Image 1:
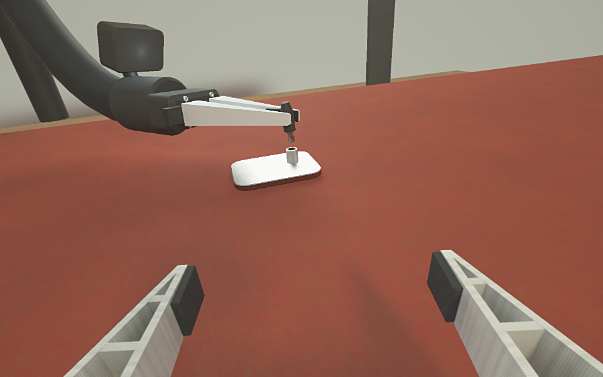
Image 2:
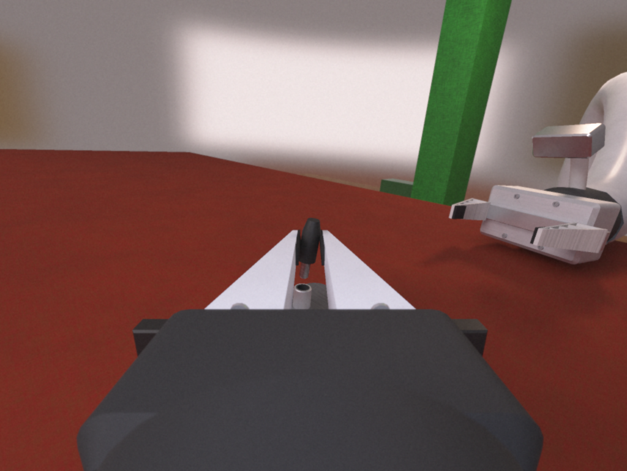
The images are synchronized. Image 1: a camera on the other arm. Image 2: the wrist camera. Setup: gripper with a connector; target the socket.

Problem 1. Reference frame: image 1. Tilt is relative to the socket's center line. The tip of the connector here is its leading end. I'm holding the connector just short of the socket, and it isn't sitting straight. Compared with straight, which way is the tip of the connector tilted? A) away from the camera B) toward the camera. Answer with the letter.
A
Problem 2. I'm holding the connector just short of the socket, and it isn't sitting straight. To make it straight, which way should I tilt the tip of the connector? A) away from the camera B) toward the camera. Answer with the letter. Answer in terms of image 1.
B
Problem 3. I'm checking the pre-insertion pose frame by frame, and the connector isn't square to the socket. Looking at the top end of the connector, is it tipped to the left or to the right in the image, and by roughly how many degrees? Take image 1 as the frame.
To the left, about 5°
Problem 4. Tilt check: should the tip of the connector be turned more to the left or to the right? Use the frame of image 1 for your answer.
left
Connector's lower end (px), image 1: (291, 142)
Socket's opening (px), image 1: (291, 149)
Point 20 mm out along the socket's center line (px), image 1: (289, 126)
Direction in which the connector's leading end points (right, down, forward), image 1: [0.14, 0.85, 0.51]
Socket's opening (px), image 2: (302, 287)
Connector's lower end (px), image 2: (303, 277)
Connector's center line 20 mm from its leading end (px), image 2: (309, 245)
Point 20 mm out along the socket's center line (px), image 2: (305, 255)
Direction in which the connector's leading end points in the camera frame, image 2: [-0.17, 0.92, 0.35]
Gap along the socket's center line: 6.2 mm
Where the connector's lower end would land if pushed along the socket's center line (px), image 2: (302, 286)
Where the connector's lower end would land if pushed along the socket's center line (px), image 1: (292, 149)
